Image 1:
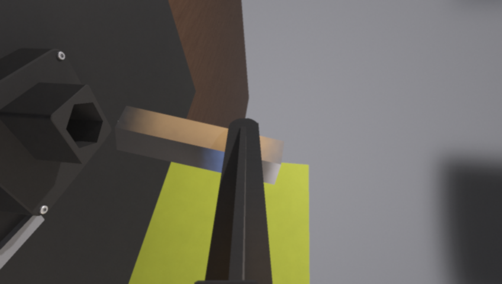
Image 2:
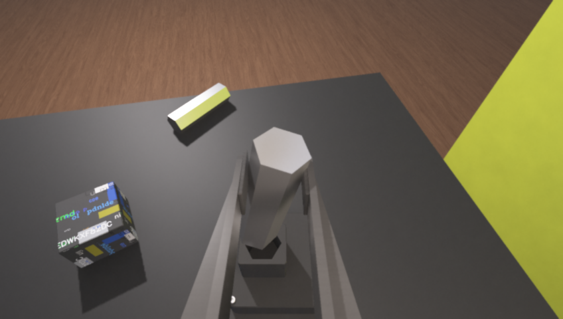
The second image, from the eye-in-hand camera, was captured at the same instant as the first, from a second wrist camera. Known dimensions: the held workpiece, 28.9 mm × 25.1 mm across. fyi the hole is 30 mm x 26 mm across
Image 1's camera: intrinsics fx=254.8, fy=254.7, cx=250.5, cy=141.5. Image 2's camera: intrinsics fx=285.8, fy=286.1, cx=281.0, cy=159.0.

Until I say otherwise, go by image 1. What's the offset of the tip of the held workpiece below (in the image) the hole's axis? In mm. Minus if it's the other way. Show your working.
Tip at (127, 128), hole at (86, 124)
Gap along the axis ≈ 29.5 mm
Pushed straight in, it lands at (81, 124)
Its miss has a component of 0.5 px toward the bottom of the picture
Scale that way ≈ 1.66 px/mm
Offset = 0.5 / 1.66 = 0.3 mm
Answer: 0.3
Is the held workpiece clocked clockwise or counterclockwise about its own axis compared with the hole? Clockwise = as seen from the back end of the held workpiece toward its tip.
Clockwise
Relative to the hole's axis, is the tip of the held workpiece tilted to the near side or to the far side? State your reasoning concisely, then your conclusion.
Tip at (127, 128)
50 mm back along its center line: (211, 146)
If it were straight, that would be at (211, 134)
The difference has a component of 3.0 px to the far side
At about 0.46 px/mm, that's 3.0 / 0.46 = 6.5 mm
Its back end leans asin(6.5 / 50) = 7° that way, so its tip points to the near side
Answer: Near side
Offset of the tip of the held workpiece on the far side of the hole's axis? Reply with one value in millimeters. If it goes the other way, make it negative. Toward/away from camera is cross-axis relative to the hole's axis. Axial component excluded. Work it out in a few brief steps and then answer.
Image 1: tip at (127, 128), hole at (86, 124)
Image 2: tip at (257, 230), hole at (262, 243)
Let g be the gap along the axis, d the offset away from image 1's camera, and s the offset downward in image 1
s ≈ 0.3 mm
In image 1 it looks 20.3 mm out along the axis: 0.77 g + 0.63 d = 20.3
In image 2 it looks -2.9 mm across the axis (right is positive): 0.78 d + 0.62 s = -2.9
Solving: g = 29.6 mm, d = -4.0 mm
Answer: -4.0
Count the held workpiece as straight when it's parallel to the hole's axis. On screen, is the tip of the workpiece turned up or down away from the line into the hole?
up
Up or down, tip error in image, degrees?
Up 9°
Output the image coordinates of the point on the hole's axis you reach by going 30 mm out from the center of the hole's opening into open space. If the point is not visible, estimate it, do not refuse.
(132, 127)
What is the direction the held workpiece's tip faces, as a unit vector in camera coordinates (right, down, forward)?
[-0.98, -0.22, -0.02]
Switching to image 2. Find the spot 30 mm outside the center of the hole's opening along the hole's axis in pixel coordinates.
(260, 225)
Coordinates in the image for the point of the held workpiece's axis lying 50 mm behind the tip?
(268, 193)
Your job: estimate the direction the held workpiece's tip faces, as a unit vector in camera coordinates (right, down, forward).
[-0.20, 0.62, 0.76]
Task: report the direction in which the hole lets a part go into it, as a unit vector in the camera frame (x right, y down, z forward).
[0.00, 0.63, 0.77]
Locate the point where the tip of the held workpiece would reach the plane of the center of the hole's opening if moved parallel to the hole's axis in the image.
(259, 246)
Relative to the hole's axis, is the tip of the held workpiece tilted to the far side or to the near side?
Far side
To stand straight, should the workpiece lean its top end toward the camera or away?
away
